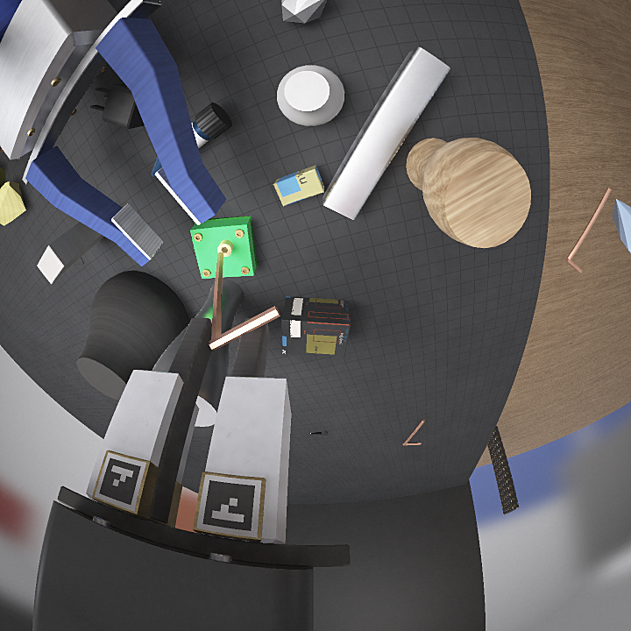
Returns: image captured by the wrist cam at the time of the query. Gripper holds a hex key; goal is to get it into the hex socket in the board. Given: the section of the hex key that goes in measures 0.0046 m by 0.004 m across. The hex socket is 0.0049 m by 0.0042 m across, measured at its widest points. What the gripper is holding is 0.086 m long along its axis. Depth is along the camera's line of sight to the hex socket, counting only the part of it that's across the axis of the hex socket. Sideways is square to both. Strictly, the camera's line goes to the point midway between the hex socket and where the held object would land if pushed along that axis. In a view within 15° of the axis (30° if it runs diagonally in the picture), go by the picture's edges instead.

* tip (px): (220, 254)
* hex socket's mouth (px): (224, 250)
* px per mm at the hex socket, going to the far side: 1.3
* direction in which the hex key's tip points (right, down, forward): [-0.25, -0.61, 0.75]
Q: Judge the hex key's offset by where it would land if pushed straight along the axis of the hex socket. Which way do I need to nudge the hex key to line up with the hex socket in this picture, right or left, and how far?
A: Right, 1 mm
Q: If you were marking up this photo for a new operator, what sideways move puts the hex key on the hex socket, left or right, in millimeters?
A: Right, 1 mm
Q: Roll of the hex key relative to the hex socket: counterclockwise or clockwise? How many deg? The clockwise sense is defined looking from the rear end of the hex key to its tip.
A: Unclear from this view: somewhere between 1° counterclockwise and 41° counterclockwise. I'd look again from closer, or from another side.
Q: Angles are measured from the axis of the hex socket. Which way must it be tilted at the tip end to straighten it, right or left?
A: right
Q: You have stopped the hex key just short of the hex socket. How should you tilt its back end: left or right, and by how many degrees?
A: Left, 9°
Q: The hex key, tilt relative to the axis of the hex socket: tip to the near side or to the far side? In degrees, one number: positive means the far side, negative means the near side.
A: 8
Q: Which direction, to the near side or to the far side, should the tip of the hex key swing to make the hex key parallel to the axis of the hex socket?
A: near side
